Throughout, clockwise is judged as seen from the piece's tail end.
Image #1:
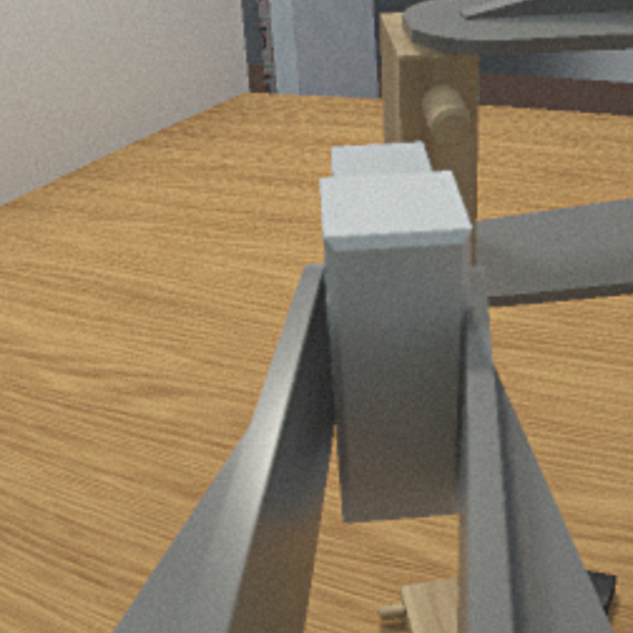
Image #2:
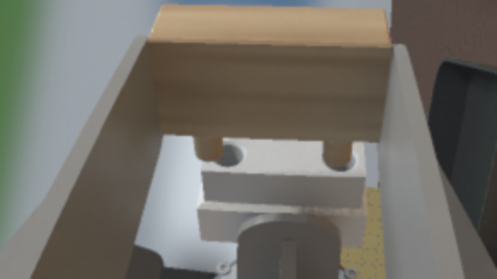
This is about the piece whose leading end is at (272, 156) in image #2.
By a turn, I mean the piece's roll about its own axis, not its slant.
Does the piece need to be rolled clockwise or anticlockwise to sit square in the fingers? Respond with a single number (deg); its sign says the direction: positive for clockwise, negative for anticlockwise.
0
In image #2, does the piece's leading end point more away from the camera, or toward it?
Away
